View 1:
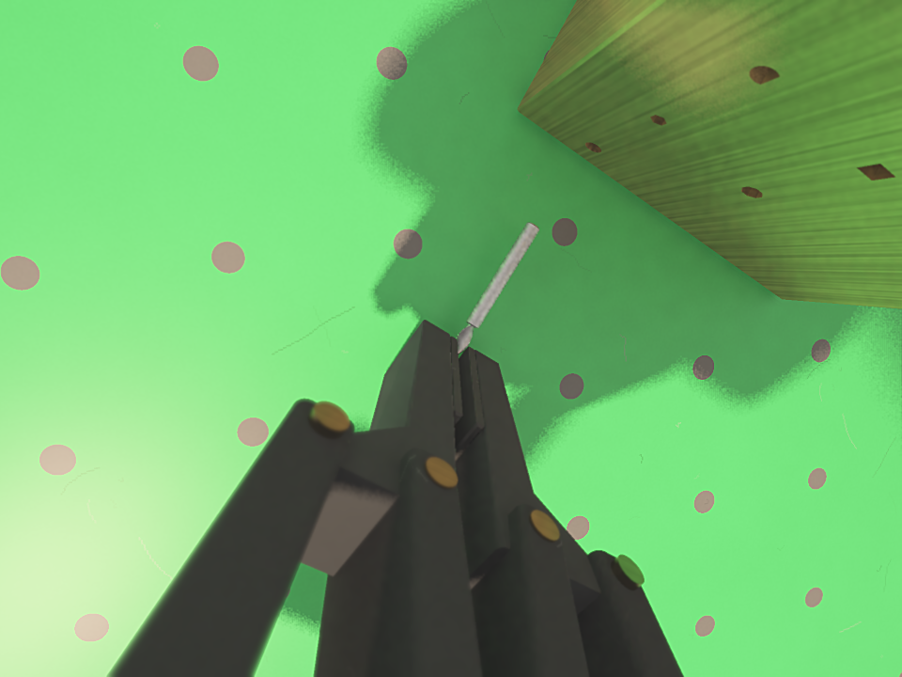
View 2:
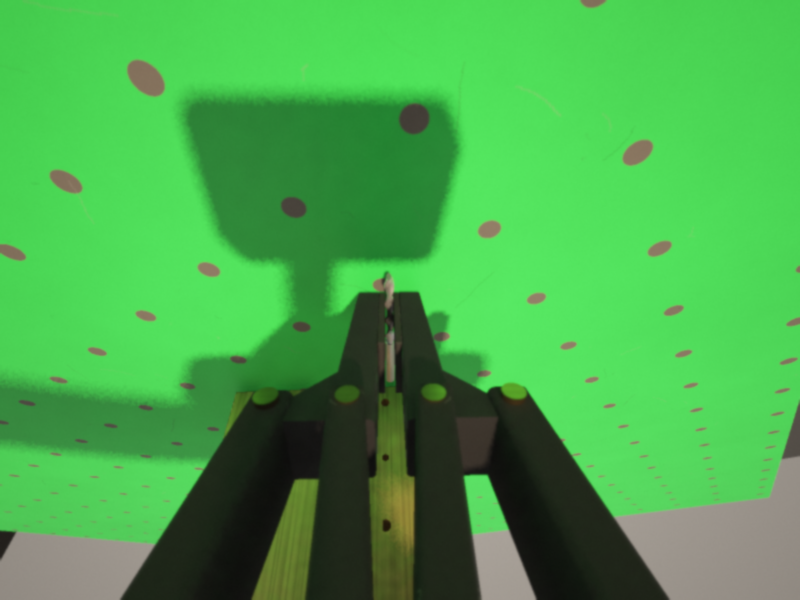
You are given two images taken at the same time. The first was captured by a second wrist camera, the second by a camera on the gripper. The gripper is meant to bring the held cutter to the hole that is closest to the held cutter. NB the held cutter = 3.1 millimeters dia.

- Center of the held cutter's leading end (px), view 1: [533, 225]
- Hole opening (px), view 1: [593, 147]
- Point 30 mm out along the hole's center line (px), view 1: [522, 275]
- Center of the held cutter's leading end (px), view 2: [390, 379]
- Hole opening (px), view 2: [385, 402]
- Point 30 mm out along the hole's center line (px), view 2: [381, 367]
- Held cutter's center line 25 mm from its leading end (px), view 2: [389, 339]
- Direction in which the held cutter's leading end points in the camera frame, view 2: [0.00, 0.70, 0.71]
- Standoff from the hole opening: 20 mm
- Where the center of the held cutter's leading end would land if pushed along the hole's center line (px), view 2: [392, 401]
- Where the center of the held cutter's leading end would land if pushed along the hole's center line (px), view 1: [581, 139]
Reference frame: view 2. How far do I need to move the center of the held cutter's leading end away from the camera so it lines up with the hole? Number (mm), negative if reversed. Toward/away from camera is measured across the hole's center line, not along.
0
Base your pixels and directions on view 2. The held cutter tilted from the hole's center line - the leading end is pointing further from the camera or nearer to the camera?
Nearer
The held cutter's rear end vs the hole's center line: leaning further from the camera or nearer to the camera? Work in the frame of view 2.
Further
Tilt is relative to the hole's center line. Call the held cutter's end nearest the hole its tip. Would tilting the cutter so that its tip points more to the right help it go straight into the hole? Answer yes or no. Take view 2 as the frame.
yes
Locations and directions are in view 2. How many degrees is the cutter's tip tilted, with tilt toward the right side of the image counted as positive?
-2°
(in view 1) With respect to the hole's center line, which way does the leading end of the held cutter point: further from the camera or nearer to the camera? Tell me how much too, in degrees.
3° nearer
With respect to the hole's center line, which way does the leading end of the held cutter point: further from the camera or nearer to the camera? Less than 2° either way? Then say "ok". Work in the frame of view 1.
Nearer
